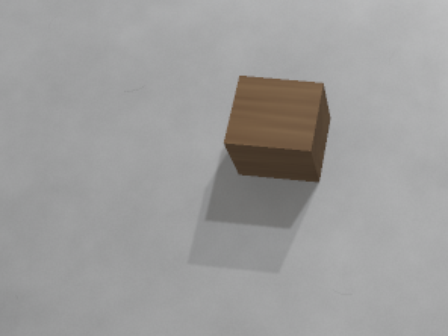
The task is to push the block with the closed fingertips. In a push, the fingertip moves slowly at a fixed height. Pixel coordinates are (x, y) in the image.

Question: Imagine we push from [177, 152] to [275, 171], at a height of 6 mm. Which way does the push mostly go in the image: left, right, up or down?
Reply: right

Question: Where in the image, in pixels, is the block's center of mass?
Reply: [280, 129]

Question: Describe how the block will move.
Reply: It slides, and turns counterclockwise by about 45° (seen from above).
